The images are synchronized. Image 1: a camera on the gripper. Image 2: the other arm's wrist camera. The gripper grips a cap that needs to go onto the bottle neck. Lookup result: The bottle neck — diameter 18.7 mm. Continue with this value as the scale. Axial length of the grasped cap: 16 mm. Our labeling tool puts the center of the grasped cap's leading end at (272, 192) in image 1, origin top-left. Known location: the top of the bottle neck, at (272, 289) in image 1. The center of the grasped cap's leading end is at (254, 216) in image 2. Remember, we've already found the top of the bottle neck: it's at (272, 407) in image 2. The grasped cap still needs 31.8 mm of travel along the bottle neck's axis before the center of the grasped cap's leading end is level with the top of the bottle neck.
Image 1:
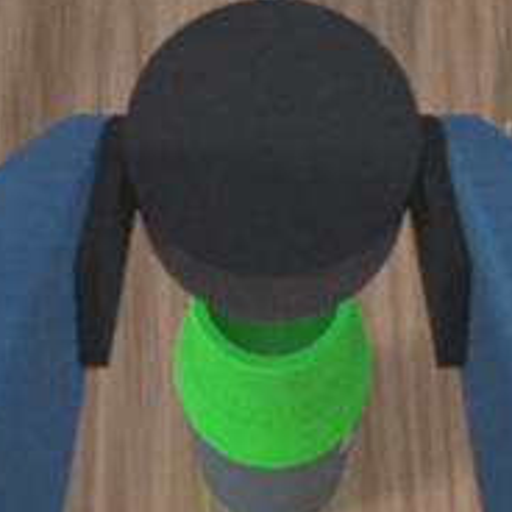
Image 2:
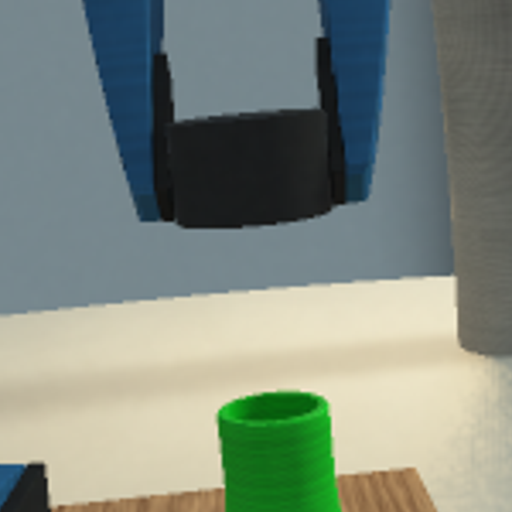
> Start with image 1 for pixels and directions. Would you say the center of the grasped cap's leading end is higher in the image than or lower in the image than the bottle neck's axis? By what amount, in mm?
1.2 mm higher
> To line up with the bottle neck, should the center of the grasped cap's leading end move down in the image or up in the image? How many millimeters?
1.2 mm down
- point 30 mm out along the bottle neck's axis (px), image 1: (272, 210)
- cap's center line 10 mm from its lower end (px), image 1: (272, 157)
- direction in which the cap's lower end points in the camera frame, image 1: [0.00, 0.31, 0.95]
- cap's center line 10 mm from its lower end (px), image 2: (248, 153)
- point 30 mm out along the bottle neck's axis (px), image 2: (255, 226)
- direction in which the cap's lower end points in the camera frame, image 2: [0.07, 0.92, 0.38]
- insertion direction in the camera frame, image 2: [0.07, 0.92, 0.38]
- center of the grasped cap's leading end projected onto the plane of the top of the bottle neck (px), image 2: (272, 409)
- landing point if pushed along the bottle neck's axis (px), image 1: (272, 279)
